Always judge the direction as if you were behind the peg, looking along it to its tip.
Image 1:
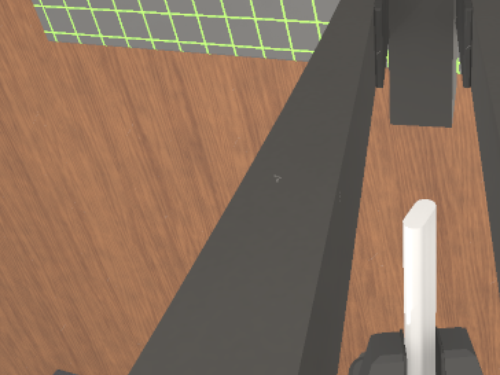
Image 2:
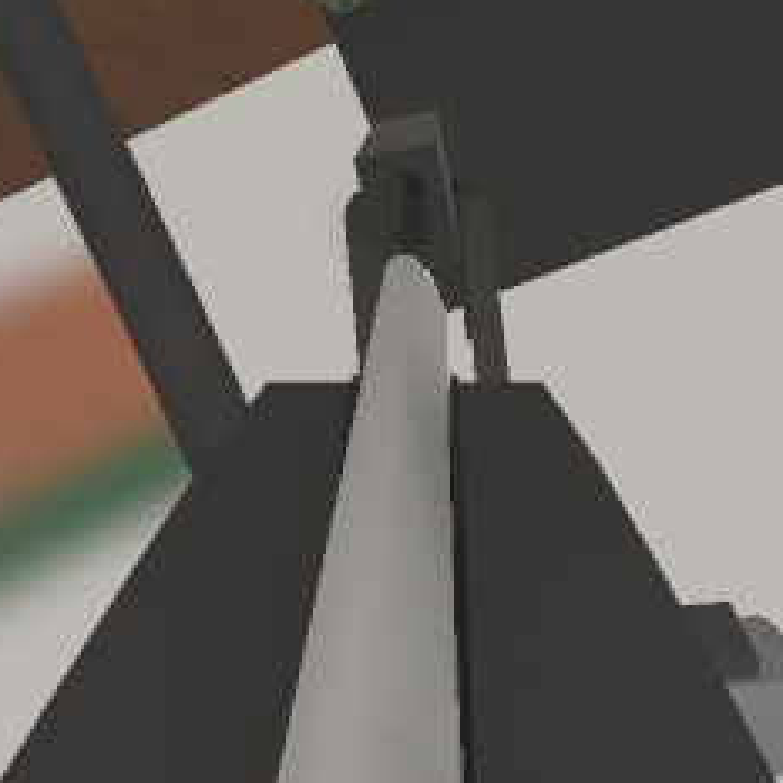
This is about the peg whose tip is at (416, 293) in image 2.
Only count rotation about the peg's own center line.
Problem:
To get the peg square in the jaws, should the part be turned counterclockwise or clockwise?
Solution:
clockwise
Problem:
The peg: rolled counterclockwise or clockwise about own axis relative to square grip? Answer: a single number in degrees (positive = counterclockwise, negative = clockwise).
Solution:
+29
